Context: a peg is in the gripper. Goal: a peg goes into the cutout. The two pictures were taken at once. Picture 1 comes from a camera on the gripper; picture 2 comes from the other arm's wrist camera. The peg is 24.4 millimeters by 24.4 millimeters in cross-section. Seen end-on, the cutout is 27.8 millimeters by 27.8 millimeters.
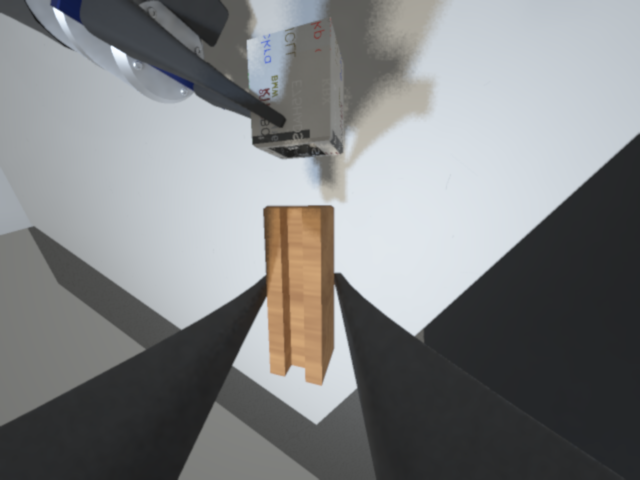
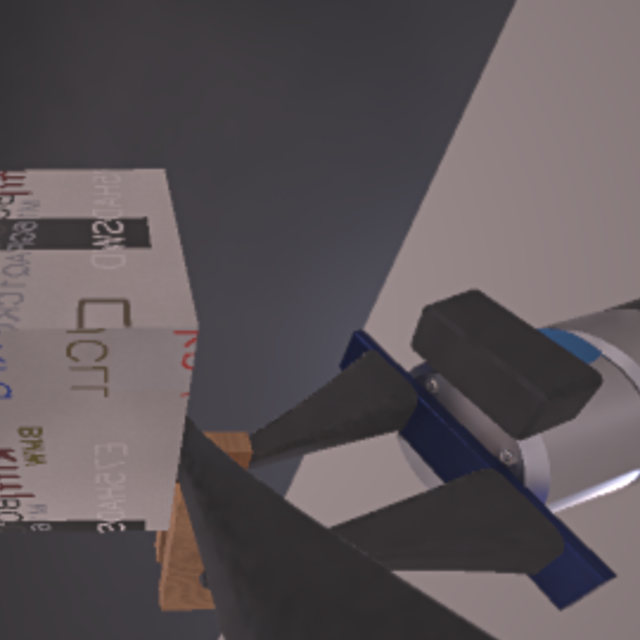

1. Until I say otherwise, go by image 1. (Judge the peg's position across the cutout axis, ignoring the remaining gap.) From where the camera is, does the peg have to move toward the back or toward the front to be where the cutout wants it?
back
